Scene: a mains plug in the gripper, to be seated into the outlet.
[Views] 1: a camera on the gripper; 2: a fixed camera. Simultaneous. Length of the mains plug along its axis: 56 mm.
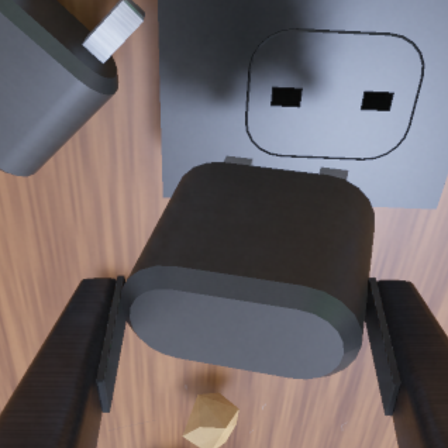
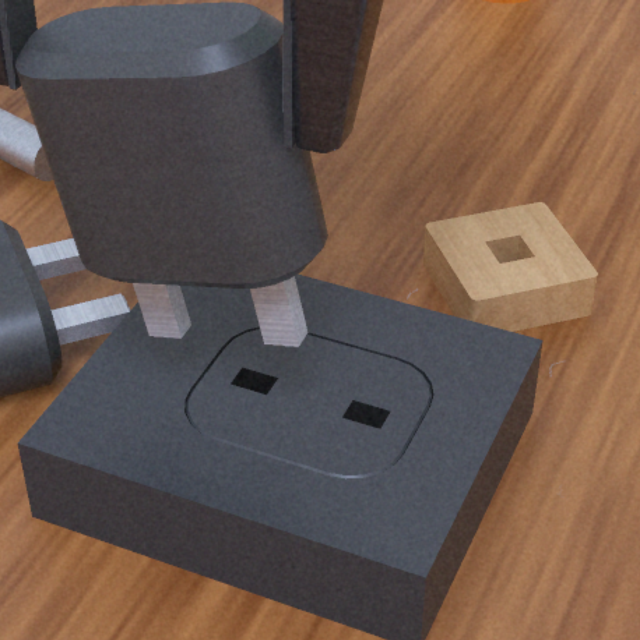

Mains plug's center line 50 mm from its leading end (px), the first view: (240, 313)
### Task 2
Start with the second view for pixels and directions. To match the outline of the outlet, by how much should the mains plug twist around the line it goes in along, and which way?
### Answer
Clockwise, 3°.
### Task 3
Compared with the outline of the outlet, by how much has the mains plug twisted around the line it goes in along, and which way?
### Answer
Anticlockwise, 3°.
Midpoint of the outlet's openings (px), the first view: (331, 99)
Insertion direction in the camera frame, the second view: [0.00, 0.75, 0.67]
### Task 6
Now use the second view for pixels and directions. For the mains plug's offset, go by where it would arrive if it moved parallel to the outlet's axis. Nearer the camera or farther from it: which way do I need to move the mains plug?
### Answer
Farther from it.
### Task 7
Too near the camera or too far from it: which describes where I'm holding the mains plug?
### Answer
Too near the camera.
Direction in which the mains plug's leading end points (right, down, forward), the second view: [0.19, 0.80, 0.57]
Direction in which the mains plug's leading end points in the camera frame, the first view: [0.24, -0.65, 0.73]
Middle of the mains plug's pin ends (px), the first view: (286, 169)
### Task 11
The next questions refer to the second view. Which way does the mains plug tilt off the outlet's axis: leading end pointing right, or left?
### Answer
Right
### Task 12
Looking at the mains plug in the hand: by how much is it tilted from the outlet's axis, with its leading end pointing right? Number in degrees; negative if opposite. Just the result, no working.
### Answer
+11
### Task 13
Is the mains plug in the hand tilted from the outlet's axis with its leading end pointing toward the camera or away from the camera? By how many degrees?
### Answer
Toward, 7°
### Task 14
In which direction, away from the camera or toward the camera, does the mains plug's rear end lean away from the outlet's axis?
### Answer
Away
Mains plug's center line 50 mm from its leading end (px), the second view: (151, 63)
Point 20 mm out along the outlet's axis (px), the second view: (309, 311)
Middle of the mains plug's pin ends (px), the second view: (227, 336)
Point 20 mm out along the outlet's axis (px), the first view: (341, 142)
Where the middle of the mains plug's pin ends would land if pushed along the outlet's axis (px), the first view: (282, 131)
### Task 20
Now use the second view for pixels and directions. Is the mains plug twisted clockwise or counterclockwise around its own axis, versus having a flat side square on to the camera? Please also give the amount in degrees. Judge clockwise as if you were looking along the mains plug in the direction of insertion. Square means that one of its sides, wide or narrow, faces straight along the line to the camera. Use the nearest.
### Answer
Clockwise, 33°
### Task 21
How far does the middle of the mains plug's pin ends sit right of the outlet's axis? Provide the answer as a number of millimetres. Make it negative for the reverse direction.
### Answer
-14
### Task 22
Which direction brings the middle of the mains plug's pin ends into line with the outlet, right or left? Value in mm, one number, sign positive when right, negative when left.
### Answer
+14
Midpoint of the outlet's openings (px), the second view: (309, 397)
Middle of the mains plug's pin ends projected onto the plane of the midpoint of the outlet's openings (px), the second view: (232, 412)
